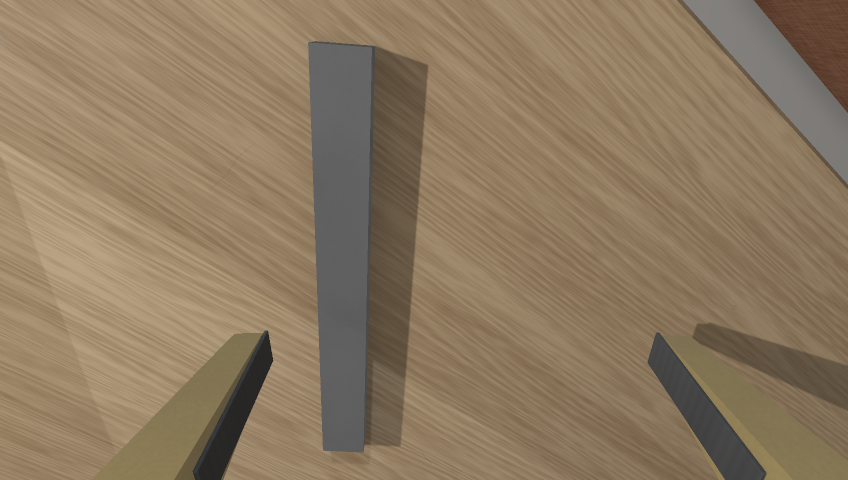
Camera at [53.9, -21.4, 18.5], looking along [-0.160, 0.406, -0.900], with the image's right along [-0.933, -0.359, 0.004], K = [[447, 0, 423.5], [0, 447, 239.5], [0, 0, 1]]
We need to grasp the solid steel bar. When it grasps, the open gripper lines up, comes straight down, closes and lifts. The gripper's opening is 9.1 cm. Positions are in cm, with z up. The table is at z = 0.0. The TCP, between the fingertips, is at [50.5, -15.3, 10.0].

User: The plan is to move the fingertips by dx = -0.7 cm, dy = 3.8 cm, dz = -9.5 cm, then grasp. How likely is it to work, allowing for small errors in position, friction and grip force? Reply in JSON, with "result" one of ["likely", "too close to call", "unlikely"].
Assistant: {"result": "unlikely"}

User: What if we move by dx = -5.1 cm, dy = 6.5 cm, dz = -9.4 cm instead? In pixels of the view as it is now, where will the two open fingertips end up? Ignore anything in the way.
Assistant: [400, 349] and [580, 350]

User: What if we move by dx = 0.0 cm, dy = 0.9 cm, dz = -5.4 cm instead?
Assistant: [311, 265] and [568, 266]

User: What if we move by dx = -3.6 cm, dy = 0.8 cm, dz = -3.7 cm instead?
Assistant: [408, 320] and [679, 322]
